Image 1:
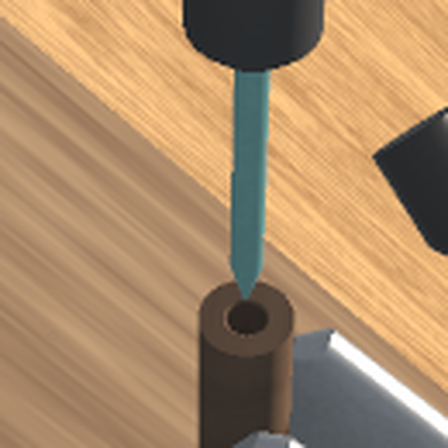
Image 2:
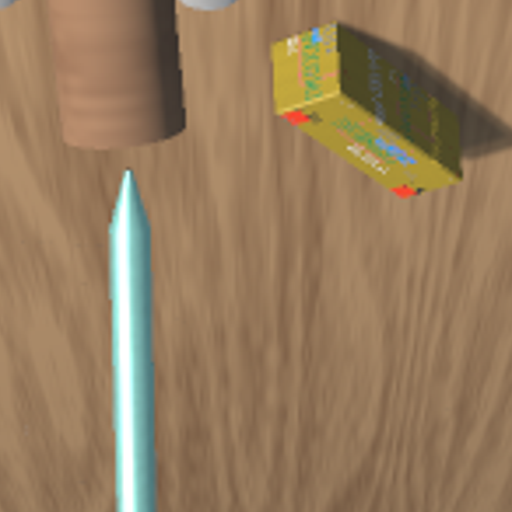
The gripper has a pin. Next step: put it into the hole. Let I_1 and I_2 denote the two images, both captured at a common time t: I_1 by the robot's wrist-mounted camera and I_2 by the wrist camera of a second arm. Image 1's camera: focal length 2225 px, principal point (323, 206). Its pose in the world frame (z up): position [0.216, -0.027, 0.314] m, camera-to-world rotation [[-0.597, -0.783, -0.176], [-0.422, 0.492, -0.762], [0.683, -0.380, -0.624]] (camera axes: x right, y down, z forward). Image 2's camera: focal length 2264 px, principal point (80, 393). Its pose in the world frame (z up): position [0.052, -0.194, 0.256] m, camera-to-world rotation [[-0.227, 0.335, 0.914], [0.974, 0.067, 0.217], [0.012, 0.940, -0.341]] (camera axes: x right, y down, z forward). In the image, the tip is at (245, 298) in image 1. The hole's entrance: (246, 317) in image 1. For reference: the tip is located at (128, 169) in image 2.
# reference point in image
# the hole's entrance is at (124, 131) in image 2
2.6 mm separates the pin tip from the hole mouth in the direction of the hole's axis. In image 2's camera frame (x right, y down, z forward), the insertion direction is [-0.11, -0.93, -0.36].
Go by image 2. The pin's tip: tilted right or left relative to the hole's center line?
Right
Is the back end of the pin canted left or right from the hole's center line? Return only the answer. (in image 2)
Left
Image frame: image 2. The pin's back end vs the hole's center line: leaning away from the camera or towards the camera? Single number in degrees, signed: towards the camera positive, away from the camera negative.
-1
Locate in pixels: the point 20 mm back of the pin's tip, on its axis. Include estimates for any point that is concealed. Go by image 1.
(250, 121)
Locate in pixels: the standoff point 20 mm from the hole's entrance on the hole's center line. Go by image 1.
(249, 158)
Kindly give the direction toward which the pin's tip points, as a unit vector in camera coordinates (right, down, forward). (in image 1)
[-0.04, 0.70, 0.71]
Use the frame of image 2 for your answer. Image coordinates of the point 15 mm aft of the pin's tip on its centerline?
(133, 381)
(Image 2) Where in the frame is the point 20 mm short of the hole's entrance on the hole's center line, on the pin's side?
(153, 414)
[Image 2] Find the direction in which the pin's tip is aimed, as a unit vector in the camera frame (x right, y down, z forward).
[-0.03, -0.92, -0.38]
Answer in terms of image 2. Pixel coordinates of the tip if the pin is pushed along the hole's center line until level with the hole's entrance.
(124, 131)
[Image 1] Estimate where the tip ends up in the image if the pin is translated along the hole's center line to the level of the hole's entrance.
(245, 317)
